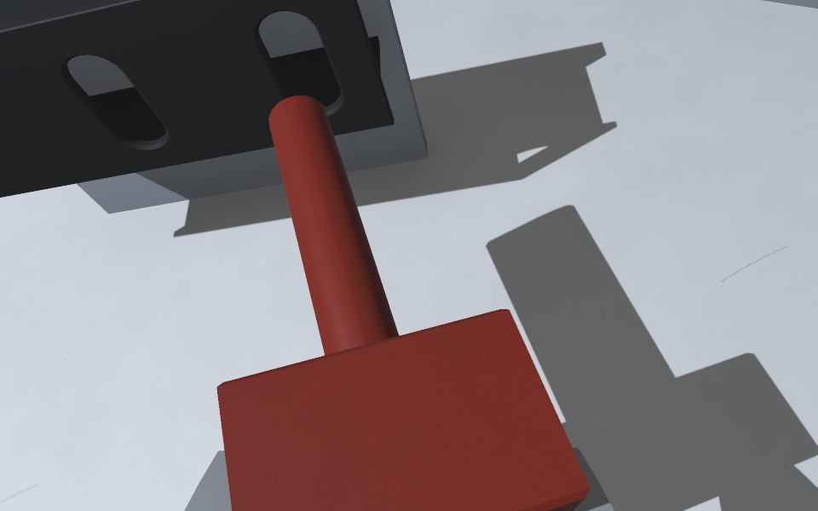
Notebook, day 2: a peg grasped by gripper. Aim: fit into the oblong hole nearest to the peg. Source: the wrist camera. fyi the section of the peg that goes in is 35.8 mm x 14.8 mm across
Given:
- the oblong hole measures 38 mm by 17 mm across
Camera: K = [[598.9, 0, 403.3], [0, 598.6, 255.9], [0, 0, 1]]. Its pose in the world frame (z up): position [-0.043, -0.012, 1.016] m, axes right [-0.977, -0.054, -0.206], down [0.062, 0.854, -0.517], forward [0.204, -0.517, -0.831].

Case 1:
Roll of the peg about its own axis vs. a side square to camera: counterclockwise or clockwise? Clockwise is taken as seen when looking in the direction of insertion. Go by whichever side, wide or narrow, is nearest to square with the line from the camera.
clockwise
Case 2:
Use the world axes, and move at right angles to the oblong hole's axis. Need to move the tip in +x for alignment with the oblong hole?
yes
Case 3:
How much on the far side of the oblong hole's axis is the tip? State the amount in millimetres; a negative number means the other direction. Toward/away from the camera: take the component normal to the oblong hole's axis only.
0.3
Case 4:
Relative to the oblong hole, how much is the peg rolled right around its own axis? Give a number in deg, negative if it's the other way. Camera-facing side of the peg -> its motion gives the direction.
12
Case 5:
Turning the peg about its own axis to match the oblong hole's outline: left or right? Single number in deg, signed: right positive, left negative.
-12
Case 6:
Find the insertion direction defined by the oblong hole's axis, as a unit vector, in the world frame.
[0.10, -0.99, 0.00]
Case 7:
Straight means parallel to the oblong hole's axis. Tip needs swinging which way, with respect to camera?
Toward the camera.
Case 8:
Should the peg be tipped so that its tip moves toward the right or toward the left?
Its tip should move toward the right.
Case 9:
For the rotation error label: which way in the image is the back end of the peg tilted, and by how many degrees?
Right, 13°
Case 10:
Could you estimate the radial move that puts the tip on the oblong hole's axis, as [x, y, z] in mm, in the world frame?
[1.5, 0.1, 0.9]
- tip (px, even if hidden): (302, 145)
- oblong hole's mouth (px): (301, 68)
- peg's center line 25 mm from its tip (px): (322, 215)
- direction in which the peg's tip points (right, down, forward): [-0.28, -0.79, 0.55]
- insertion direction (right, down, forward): [-0.04, -0.84, 0.54]
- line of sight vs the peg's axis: 44°
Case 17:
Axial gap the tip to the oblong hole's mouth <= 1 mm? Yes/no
no
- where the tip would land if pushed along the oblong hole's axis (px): (307, 70)
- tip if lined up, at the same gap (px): (296, 144)
